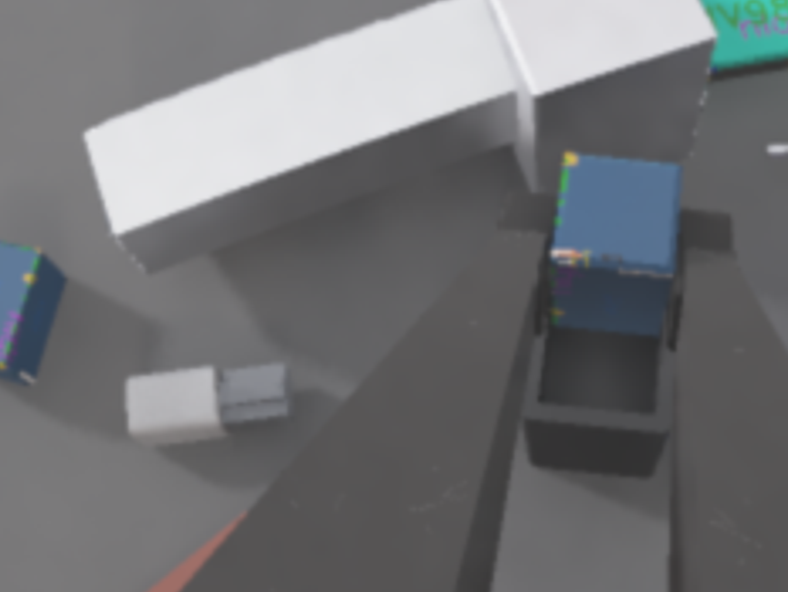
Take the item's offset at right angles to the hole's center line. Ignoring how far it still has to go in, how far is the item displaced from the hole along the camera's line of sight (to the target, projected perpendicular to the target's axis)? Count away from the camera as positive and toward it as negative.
+2.8 mm
